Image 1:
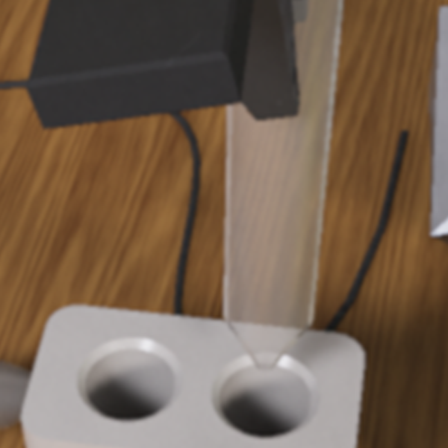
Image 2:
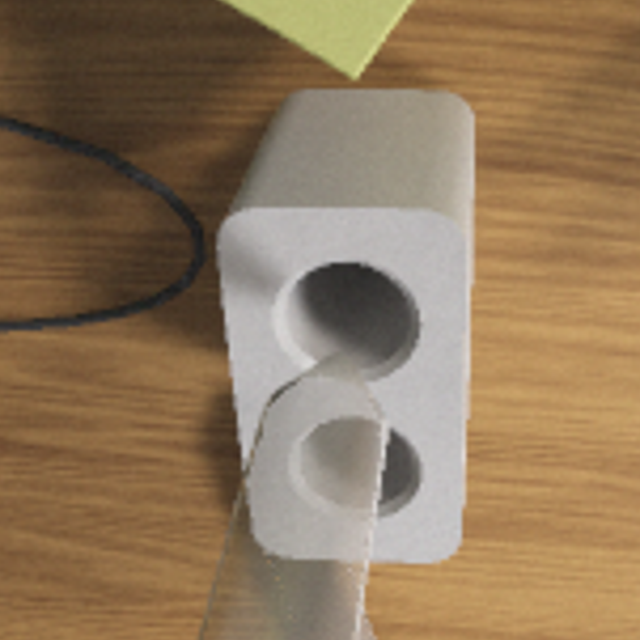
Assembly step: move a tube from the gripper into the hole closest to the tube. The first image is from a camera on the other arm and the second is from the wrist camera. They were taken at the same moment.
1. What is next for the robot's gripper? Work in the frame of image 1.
It's lined up and straight, so slide it straight in.

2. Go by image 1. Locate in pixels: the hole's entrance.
(265, 394)

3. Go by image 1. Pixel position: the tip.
(265, 362)

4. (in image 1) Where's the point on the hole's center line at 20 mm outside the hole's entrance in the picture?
(269, 325)

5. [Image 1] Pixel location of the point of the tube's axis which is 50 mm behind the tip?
(277, 154)

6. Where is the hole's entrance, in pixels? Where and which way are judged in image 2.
(346, 323)

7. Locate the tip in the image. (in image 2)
(338, 364)

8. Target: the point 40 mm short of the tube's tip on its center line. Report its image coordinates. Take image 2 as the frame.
(290, 582)

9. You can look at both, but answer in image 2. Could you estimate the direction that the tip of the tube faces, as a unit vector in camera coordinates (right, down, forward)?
[0.02, -0.66, 0.75]

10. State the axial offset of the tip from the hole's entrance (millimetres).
10 mm

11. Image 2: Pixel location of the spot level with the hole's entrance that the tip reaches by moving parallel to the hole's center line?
(347, 325)

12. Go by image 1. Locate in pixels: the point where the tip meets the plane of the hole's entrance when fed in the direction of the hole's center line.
(263, 395)
